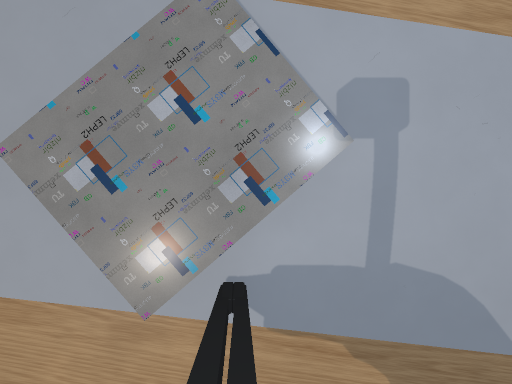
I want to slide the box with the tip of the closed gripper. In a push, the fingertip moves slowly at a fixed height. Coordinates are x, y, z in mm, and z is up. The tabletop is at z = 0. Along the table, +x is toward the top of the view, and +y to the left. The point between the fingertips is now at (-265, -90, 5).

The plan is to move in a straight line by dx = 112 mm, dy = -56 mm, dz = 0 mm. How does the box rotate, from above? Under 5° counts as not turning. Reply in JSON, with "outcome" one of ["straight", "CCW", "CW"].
{"outcome": "CCW"}
